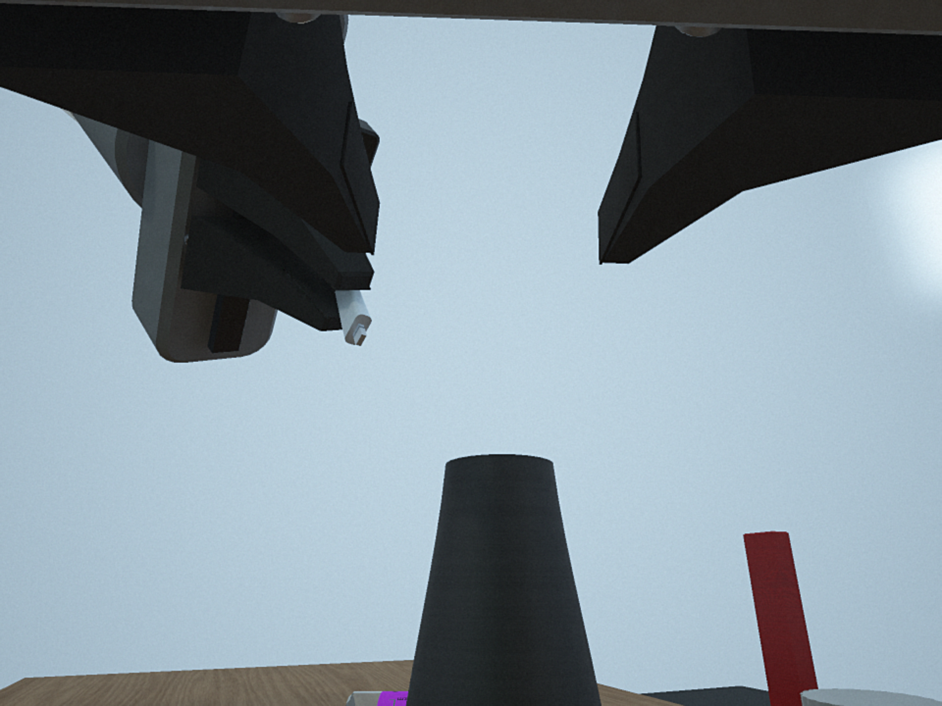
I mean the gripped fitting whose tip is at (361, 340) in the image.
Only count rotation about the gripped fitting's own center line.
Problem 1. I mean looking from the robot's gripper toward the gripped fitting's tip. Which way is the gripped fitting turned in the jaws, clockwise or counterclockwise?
counterclockwise

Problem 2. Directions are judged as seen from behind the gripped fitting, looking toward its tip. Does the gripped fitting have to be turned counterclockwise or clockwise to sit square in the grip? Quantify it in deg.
clockwise, 9.7°

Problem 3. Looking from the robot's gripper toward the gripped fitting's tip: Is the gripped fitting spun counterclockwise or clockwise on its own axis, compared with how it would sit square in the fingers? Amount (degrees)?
counterclockwise, 9.7°

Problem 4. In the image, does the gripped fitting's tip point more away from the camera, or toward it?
toward
